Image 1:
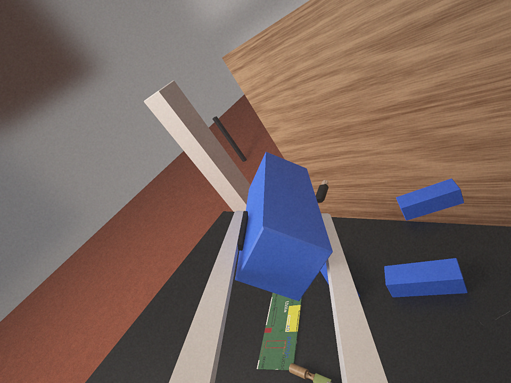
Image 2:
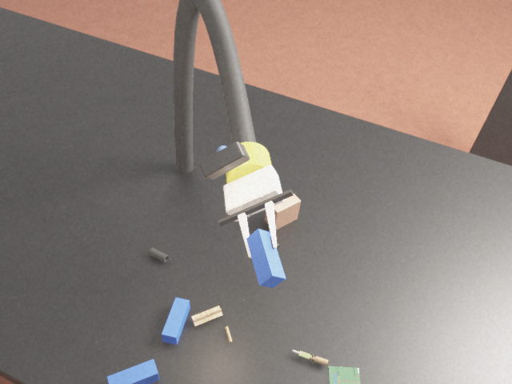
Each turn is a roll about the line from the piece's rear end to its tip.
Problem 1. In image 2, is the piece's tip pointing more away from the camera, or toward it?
Toward

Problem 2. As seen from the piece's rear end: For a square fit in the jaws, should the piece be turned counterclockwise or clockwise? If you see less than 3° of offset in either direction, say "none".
Counterclockwise

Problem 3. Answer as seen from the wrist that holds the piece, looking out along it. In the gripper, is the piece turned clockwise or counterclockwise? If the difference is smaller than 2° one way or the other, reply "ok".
Clockwise

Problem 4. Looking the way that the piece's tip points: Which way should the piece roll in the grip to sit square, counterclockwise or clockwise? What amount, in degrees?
24° counterclockwise
